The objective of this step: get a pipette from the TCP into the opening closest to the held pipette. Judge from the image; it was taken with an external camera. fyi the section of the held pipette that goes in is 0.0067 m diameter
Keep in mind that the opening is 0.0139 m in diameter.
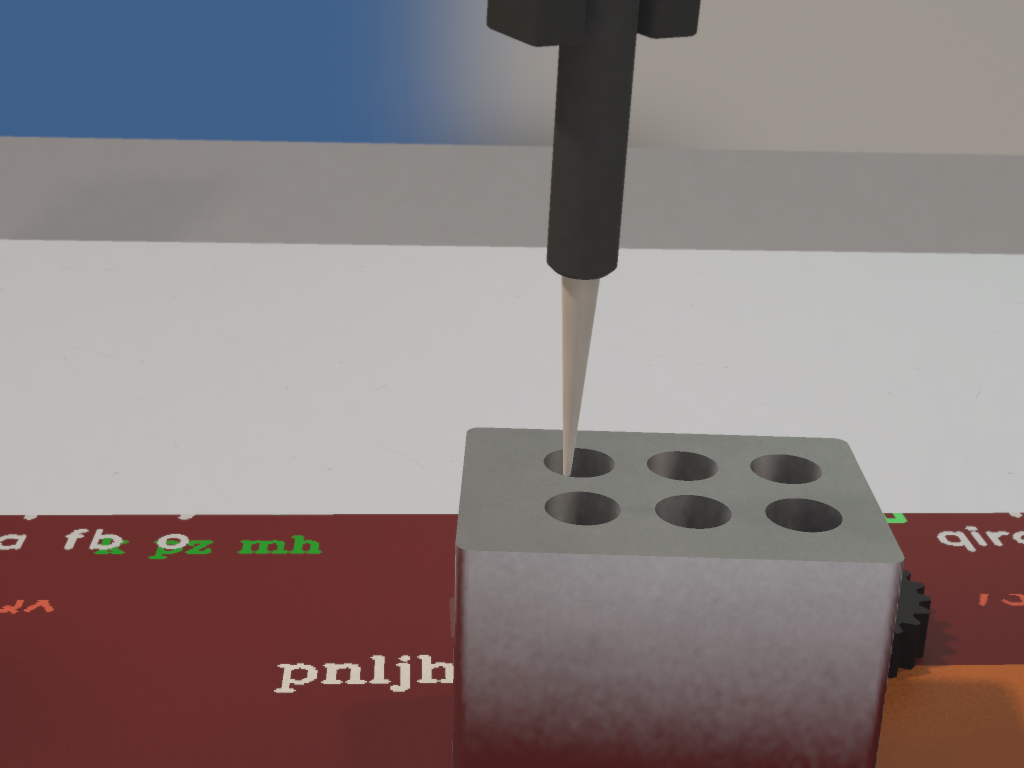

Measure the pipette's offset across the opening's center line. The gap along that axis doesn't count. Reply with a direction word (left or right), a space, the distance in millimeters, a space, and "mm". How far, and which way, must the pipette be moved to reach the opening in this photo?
right 3.1 mm
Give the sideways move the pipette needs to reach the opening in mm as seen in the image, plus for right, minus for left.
+3.1 mm
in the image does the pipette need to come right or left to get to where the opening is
right
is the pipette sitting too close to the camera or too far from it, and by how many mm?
too close to the camera, 1.8 mm
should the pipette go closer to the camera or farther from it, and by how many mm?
farther from the camera, 1.8 mm
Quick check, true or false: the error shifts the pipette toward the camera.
True
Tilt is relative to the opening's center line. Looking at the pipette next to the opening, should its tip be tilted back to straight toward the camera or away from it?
Its tip should be tilted back toward the camera.
